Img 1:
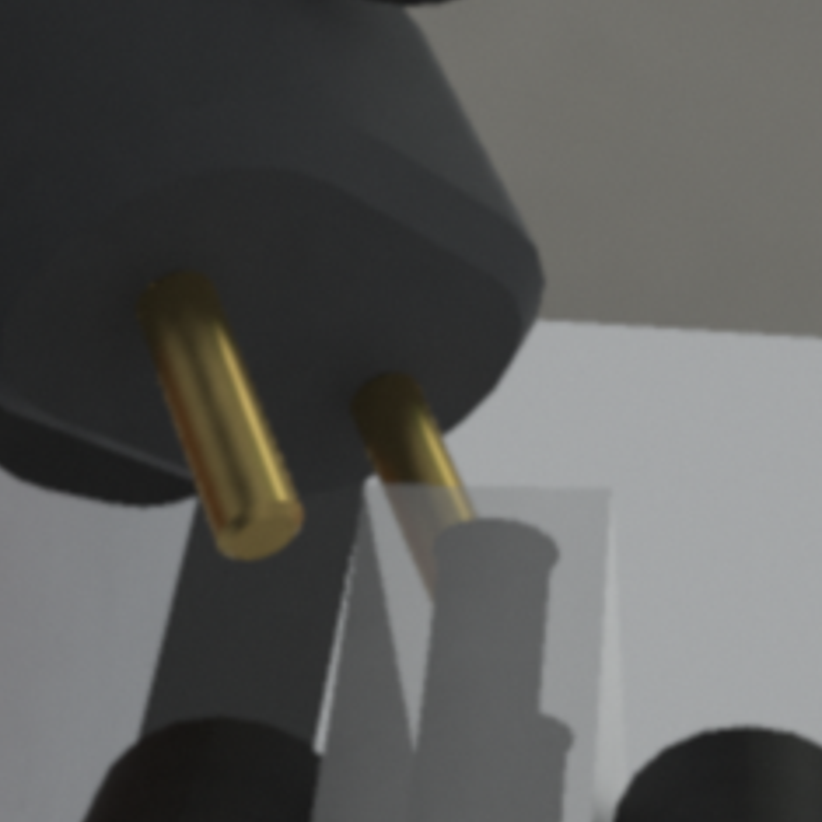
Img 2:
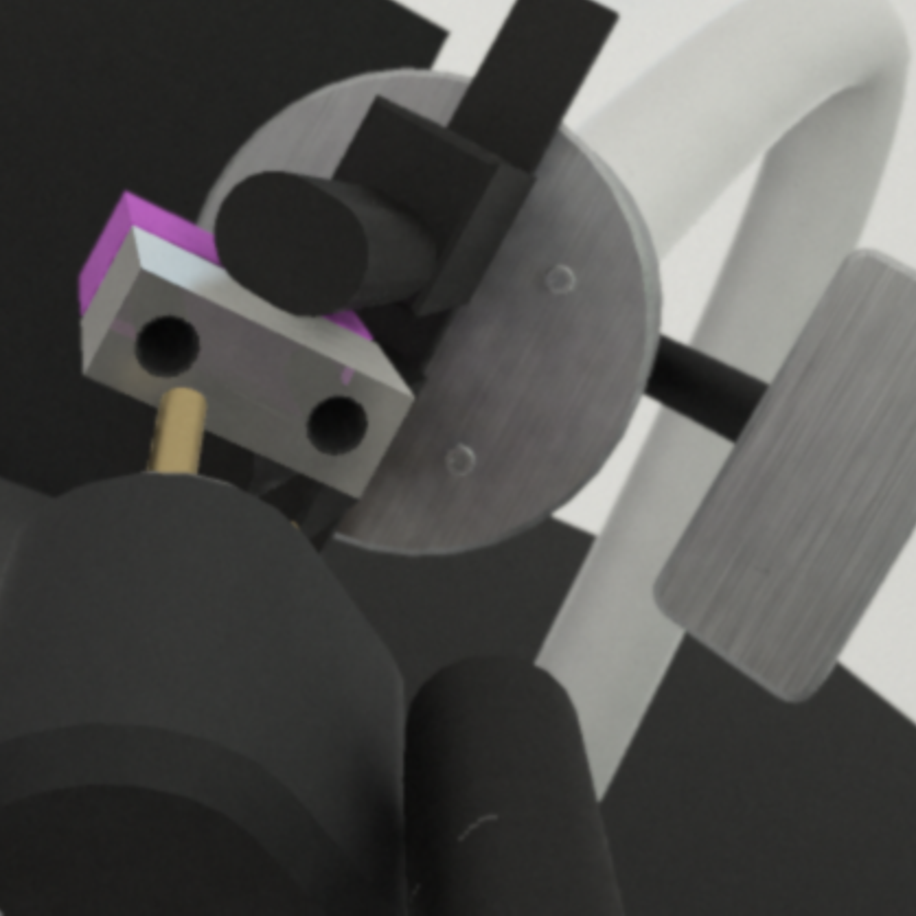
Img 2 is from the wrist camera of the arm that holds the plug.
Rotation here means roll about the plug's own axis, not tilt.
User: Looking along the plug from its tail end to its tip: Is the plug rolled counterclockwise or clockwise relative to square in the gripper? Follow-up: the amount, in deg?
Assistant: counterclockwise, 27 degrees

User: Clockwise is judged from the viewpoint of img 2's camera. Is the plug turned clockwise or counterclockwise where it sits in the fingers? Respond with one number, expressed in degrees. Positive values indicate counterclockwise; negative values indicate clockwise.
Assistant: 27
